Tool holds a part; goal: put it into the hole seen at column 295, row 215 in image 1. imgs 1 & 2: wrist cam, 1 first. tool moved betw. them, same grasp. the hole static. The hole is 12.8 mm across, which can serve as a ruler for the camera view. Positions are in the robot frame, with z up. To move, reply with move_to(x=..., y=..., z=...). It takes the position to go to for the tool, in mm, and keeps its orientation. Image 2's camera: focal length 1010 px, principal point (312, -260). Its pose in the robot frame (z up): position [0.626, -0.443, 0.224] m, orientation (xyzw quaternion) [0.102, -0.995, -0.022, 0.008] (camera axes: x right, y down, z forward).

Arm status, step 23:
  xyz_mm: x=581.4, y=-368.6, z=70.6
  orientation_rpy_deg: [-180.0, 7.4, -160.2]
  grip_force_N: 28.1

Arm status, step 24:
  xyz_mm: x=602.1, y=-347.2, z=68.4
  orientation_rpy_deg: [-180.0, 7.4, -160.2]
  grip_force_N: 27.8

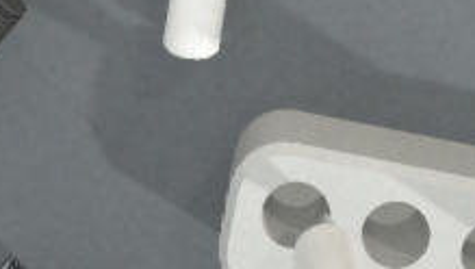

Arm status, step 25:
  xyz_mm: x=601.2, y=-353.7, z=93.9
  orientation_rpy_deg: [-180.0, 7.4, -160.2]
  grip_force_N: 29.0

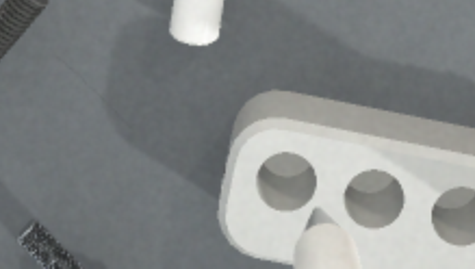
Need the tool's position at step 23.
x=581.4, y=-368.6, z=70.6
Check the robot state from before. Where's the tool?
x=601.2, y=-353.7, z=93.9
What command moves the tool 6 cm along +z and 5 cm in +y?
move_to(x=601.2, y=-303.7, z=153.9)
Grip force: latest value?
29.0 N
